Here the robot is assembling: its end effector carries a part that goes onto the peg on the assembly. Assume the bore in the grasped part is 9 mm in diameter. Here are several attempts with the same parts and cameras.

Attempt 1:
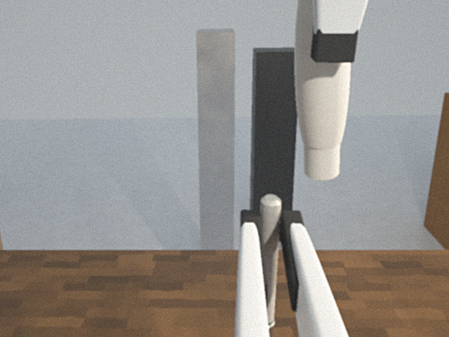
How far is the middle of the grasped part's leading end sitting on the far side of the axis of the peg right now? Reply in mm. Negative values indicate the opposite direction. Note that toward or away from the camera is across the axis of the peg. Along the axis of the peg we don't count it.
16
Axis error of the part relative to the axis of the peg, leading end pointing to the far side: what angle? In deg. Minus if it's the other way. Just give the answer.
9
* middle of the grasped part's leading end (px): (321, 171)
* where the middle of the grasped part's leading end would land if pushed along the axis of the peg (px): (319, 185)

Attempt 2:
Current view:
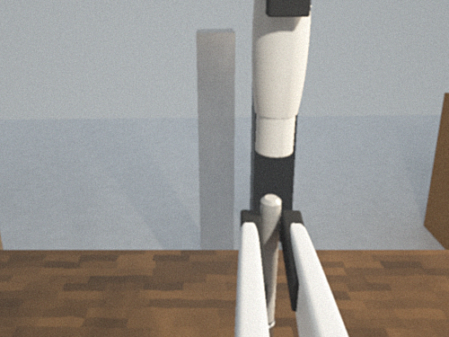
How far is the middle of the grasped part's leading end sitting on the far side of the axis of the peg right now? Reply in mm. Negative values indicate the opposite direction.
0
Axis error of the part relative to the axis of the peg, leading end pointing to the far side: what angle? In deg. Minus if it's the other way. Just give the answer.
0
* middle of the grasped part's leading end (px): (273, 150)
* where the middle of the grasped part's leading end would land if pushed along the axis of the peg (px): (271, 197)

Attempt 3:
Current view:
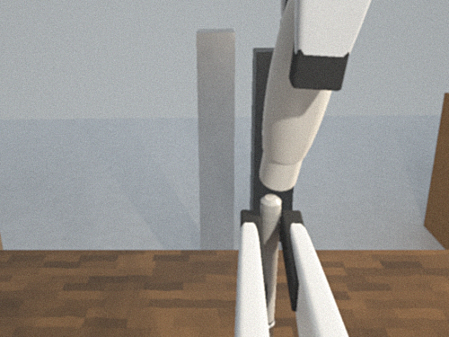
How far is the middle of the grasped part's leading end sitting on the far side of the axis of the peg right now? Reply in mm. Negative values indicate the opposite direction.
-4
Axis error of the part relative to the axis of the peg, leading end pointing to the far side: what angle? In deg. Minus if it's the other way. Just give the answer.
21
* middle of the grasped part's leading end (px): (277, 176)
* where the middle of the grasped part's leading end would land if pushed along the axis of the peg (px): (276, 203)

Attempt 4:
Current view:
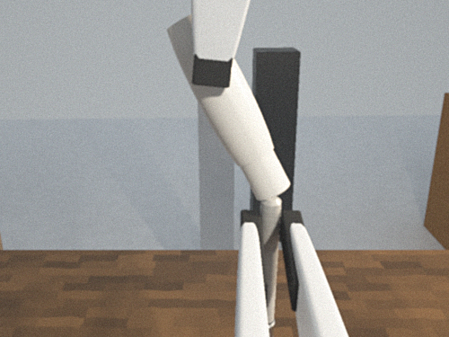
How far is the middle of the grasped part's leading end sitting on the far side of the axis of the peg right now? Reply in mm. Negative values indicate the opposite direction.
-5
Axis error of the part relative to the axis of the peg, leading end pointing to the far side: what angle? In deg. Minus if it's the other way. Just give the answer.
-9
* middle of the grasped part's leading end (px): (273, 191)
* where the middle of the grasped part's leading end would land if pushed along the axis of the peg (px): (272, 203)

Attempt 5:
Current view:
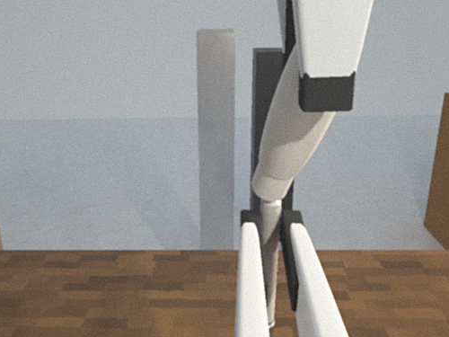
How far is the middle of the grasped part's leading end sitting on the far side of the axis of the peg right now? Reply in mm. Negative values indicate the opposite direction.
-1
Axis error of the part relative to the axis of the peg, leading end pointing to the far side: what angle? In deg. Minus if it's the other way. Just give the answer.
25
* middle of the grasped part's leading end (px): (268, 186)
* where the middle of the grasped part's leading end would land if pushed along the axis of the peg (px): (268, 198)

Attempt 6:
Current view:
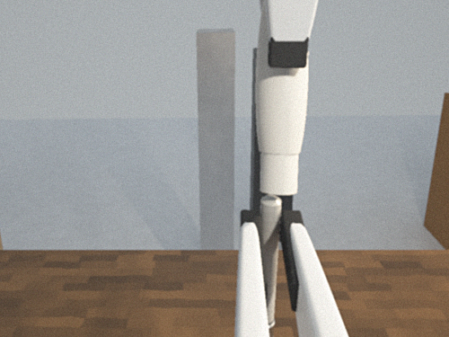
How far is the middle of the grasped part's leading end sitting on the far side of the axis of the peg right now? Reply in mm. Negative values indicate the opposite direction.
-3
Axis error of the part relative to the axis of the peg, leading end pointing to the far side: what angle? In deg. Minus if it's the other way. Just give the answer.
-17
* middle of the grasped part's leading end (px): (278, 191)
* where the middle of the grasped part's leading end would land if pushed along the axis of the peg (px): (277, 202)
